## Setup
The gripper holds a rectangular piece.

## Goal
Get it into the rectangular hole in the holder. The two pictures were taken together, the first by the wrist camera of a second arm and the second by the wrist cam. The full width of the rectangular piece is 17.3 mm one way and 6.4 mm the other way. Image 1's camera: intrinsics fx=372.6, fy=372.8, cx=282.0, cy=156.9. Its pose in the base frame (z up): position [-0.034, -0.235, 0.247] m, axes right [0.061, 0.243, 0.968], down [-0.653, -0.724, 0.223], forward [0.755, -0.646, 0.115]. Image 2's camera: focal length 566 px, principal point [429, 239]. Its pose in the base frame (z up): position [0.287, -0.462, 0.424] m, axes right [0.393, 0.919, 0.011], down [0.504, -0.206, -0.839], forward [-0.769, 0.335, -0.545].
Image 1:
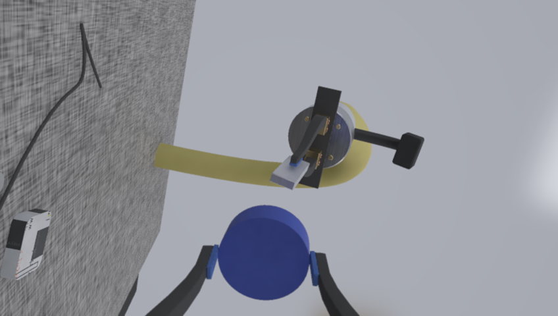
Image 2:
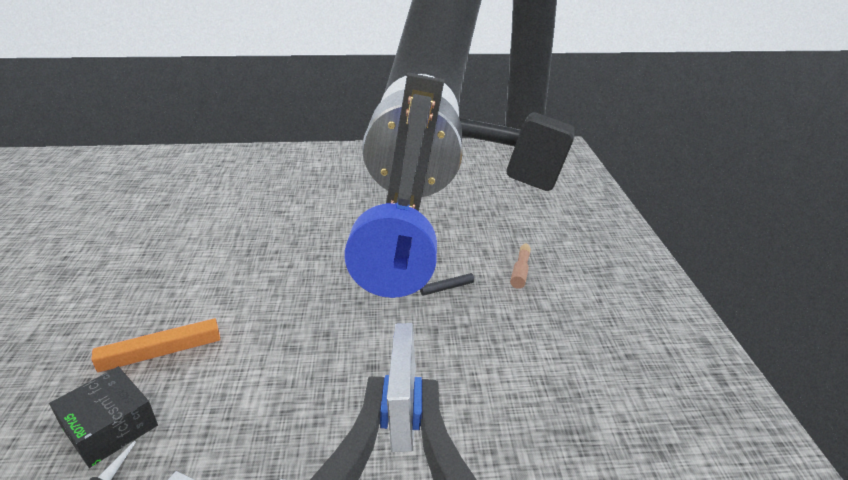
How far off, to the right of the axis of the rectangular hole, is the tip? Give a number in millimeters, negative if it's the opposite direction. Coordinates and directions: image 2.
+5.9
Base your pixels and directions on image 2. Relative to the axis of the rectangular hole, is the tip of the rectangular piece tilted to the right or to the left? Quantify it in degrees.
left, 1 deg
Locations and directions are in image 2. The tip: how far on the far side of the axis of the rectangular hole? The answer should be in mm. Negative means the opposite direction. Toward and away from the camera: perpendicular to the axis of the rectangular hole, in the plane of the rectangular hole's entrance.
+2.6
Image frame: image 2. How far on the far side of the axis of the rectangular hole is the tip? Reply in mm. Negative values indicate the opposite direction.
+2.6
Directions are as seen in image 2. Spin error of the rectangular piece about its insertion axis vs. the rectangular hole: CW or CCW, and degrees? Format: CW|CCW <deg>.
CCW 14
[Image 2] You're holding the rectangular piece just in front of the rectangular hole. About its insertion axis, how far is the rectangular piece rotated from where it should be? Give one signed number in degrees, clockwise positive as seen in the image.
-14°
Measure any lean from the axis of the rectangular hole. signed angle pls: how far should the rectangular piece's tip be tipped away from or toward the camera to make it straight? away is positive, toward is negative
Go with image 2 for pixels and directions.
-11°
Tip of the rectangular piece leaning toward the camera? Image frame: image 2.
No
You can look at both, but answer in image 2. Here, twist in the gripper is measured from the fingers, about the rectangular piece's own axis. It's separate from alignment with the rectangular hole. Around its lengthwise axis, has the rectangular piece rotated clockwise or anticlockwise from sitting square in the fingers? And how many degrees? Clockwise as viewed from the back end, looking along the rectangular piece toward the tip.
anticlockwise, 7 deg
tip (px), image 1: [282, 181]
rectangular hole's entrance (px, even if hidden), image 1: [276, 235]
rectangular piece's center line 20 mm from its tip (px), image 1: [289, 173]
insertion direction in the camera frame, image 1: [-0.07, 0.26, -0.96]
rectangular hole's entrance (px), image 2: [402, 252]
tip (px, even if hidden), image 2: [405, 344]
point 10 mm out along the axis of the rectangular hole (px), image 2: [400, 263]
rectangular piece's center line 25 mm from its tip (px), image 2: [403, 379]
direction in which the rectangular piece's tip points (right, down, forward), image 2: [-0.01, -0.27, 0.96]
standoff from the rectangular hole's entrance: 66.3 mm
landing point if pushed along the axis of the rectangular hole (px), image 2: [414, 259]
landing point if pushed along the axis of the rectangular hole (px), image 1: [272, 224]
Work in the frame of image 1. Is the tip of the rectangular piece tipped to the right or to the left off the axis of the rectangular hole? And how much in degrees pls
left, 11 deg
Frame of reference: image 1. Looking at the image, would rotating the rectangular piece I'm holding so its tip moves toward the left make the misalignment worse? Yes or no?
Yes
